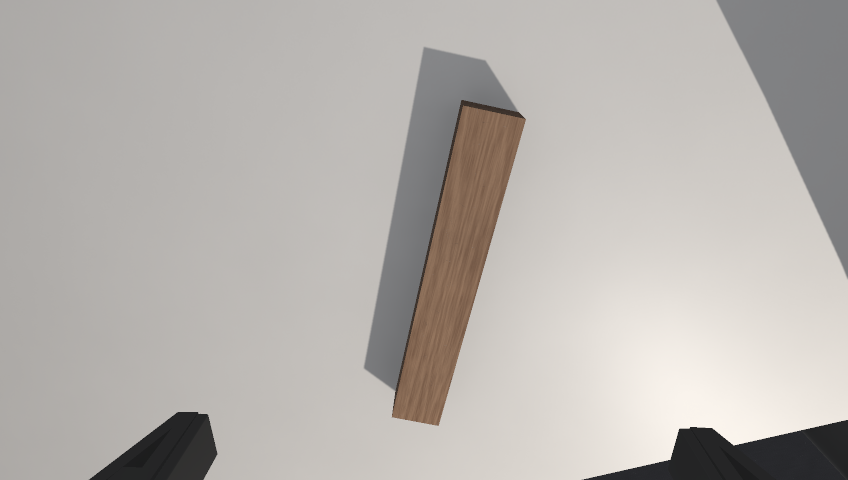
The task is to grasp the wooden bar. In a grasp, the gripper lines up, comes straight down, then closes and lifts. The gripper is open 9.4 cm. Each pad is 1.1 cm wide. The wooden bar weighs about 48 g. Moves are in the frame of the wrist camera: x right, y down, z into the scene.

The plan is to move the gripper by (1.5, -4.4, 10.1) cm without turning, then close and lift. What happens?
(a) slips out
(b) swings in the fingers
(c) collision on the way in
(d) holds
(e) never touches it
e

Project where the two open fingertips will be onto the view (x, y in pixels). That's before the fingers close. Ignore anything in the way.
(356, 231) and (579, 235)

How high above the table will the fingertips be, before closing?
2.4 cm

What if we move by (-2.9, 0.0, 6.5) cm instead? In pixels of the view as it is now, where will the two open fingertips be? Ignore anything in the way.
(214, 355) and (484, 362)
